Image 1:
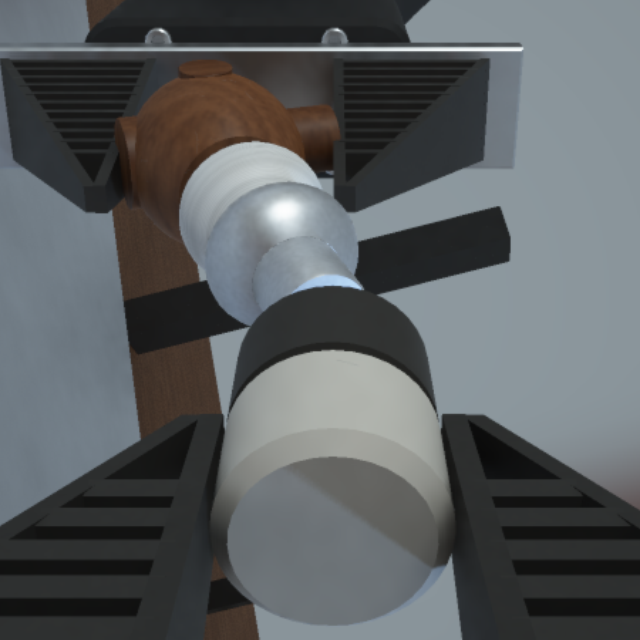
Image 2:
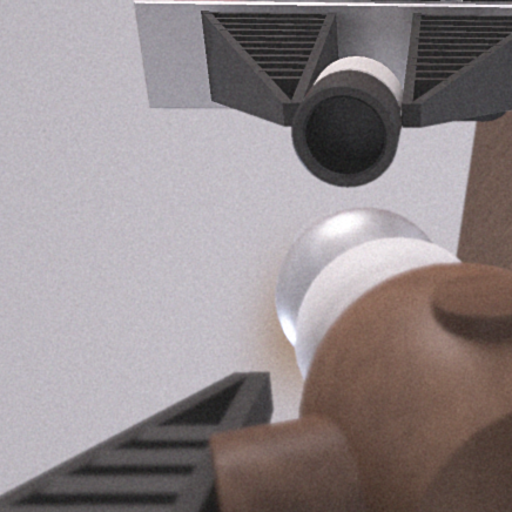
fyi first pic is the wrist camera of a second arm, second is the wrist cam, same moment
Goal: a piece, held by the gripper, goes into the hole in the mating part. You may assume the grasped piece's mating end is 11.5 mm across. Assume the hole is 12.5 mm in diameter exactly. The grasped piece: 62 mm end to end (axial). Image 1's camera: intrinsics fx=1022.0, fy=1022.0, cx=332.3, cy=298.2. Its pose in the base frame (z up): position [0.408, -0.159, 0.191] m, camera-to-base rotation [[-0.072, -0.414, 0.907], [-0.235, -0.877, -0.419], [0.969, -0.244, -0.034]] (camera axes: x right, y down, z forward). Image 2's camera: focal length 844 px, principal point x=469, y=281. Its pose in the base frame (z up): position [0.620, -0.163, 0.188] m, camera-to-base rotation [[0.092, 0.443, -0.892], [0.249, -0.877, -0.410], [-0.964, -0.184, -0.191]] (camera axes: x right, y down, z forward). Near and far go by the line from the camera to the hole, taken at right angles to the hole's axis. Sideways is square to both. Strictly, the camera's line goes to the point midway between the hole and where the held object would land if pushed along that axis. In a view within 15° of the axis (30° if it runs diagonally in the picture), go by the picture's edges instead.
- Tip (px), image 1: x=323, y=316
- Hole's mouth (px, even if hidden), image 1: x=332, y=370
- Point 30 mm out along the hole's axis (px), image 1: x=332, y=242
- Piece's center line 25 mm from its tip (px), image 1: x=261, y=226
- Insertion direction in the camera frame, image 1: [0.00, 0.43, -0.90]
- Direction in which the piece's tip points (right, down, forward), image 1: [0.35, 0.48, -0.81]
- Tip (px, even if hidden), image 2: x=332, y=252
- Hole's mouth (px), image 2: x=344, y=137
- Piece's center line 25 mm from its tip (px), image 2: x=384, y=321
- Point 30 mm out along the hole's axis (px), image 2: x=317, y=202
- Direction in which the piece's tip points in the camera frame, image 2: [-0.37, -0.33, 0.87]
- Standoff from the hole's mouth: 27.0 mm
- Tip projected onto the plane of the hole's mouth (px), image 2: x=353, y=186
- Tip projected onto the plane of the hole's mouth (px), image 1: x=321, y=447

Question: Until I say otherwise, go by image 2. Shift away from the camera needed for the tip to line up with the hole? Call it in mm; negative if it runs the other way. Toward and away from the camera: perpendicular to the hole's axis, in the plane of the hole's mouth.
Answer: -7.2

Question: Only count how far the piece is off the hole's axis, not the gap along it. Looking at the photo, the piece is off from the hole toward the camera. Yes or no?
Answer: No

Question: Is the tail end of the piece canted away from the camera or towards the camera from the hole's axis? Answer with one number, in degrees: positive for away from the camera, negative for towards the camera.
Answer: -12.1

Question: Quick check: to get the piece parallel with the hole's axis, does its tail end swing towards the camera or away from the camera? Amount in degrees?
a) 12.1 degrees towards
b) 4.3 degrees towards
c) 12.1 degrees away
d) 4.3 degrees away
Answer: c

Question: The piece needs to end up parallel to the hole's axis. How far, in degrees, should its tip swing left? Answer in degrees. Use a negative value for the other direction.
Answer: -17.0

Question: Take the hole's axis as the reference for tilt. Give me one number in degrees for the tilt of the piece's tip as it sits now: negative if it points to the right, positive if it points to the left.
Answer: +17.0°
